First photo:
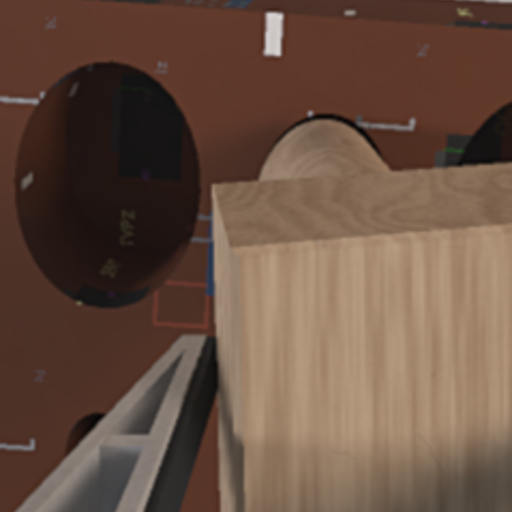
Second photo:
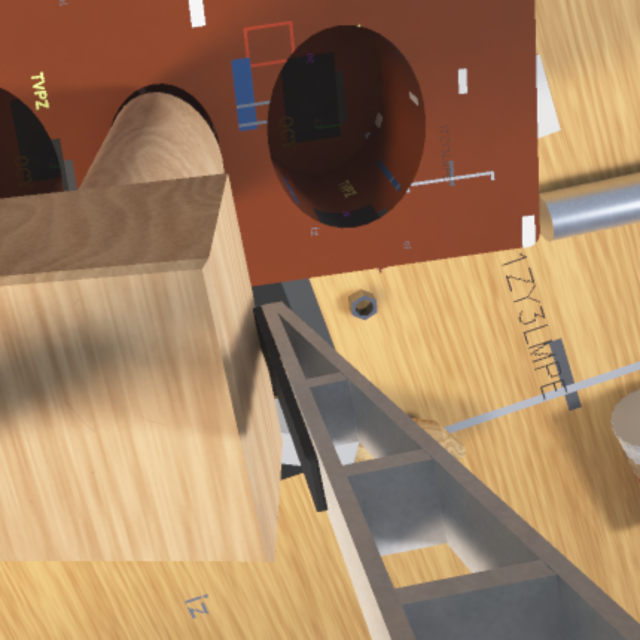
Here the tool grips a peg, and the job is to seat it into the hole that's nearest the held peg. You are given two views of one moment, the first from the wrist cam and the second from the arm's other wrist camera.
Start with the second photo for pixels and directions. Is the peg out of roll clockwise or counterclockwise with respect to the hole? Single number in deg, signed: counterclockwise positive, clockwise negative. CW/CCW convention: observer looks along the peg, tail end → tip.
4

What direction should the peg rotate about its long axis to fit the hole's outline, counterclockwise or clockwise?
Clockwise

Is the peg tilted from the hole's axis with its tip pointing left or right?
Right

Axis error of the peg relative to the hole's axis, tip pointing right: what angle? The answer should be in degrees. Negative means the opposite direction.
14

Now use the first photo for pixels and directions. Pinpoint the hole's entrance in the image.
[323, 202]

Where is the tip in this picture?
[321, 210]

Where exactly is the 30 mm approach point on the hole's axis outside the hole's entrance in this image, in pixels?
[310, 253]

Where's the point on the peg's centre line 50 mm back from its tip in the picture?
[375, 305]

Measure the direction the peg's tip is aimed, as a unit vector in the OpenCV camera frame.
[-0.25, -0.13, 0.96]

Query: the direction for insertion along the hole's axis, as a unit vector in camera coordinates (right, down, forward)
[-0.01, -0.14, 0.99]

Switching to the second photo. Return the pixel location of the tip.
[166, 165]

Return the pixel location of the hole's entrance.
[164, 156]

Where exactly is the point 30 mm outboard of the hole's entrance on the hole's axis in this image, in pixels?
[176, 210]

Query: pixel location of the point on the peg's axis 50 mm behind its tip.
[124, 279]

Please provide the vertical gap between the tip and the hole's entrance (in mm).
5.3 mm

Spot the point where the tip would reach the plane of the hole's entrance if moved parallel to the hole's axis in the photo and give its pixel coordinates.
[164, 156]

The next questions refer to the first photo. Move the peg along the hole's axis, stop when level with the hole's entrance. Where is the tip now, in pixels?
[323, 202]

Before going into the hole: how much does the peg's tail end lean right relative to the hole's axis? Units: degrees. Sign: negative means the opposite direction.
14

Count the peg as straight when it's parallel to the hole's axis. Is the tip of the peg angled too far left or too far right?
Too far left
